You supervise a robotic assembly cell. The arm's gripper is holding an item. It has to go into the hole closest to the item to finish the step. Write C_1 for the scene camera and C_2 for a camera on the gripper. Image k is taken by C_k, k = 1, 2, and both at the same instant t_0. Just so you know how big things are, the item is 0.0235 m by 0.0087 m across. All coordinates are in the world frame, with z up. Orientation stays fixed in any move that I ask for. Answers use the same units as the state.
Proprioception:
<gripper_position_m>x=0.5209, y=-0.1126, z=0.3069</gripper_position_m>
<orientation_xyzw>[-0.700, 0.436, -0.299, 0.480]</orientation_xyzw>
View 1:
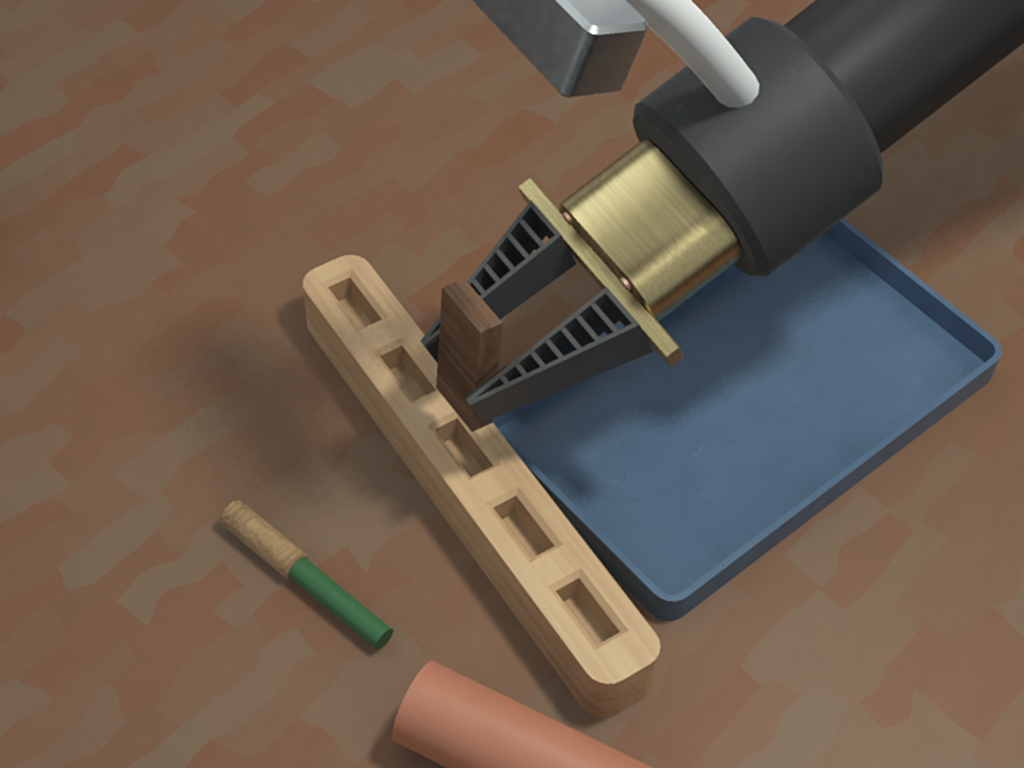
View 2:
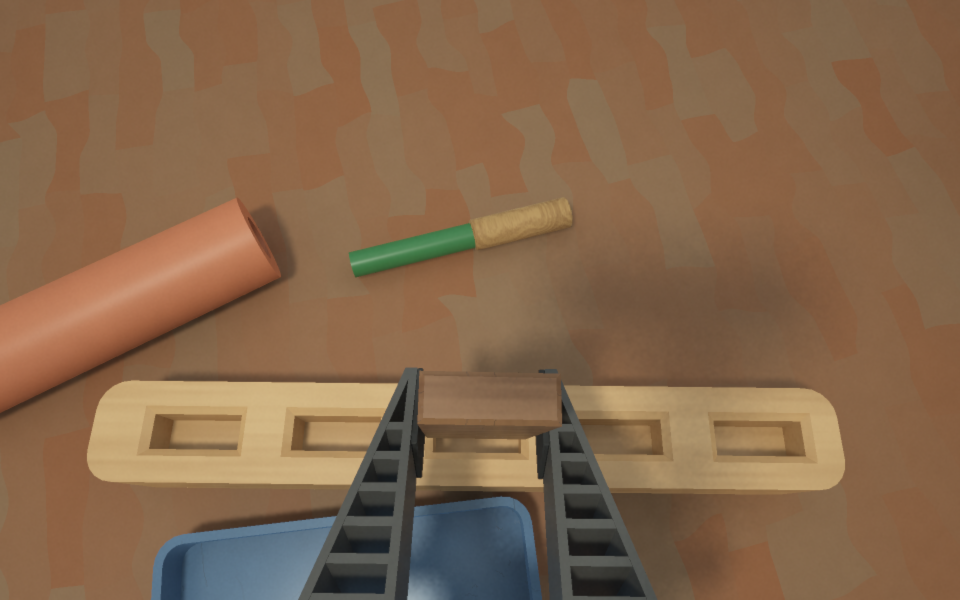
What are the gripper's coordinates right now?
x=0.5209, y=-0.1126, z=0.3069
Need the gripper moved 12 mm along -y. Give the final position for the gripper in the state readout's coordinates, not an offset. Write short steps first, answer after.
Now at x=0.5209, y=-0.1126, z=0.3069
Move by x=0.0000, y=-0.0120, z=0.0000
x: 0.5209 + 0.0000 = 0.5209
y: -0.1126 - 0.0120 = -0.1246
z: 0.3069 + 0.0000 = 0.3069
Answer: x=0.5209, y=-0.1246, z=0.3069
